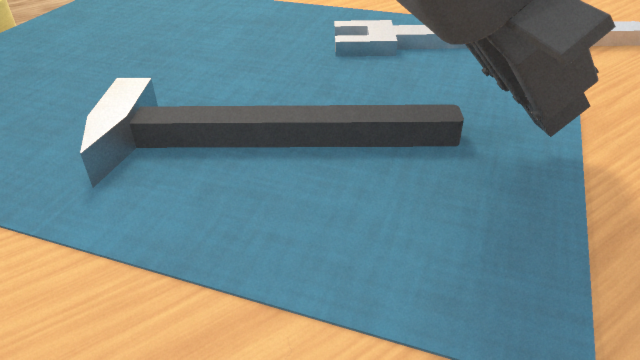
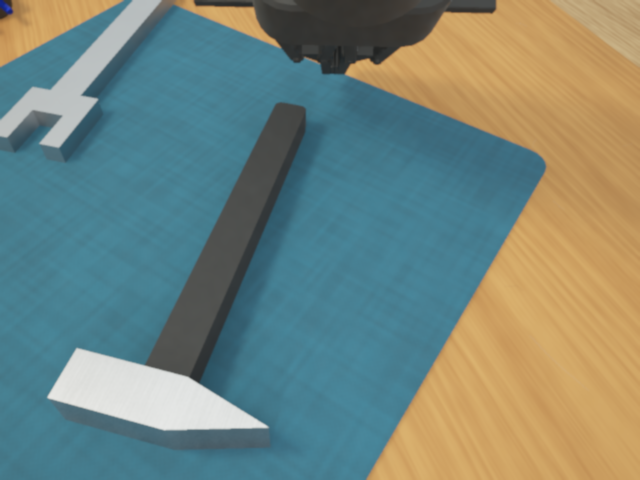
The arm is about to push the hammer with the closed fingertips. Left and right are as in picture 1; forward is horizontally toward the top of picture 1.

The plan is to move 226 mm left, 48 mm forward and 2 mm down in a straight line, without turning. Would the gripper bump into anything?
Yes.
